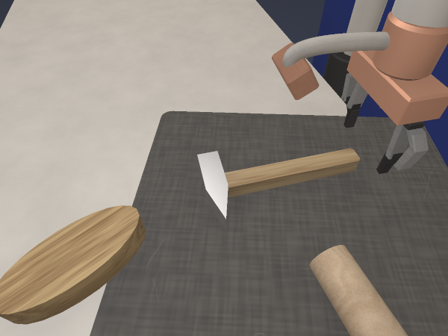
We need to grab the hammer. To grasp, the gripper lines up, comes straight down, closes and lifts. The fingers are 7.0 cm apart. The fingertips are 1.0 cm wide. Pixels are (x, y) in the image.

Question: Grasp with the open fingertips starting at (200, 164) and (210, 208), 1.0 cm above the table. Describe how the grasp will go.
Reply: A finger hits the hammer on the way in.
